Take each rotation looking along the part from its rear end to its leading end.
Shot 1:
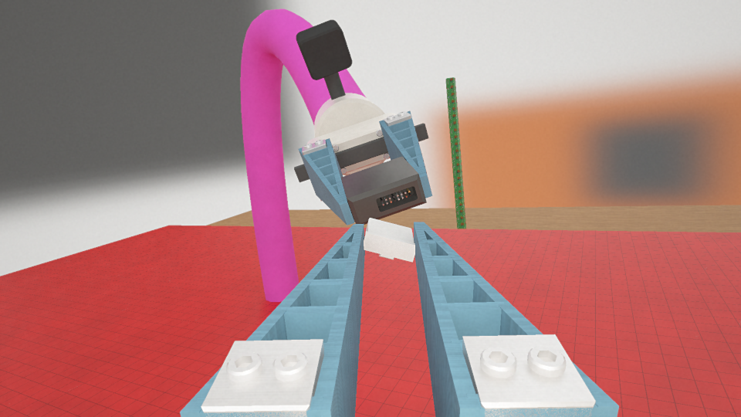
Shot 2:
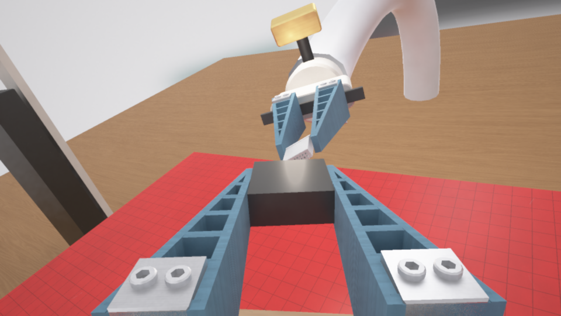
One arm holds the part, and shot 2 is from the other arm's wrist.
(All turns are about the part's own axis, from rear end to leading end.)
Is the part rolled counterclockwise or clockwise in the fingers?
clockwise

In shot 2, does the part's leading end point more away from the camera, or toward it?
toward
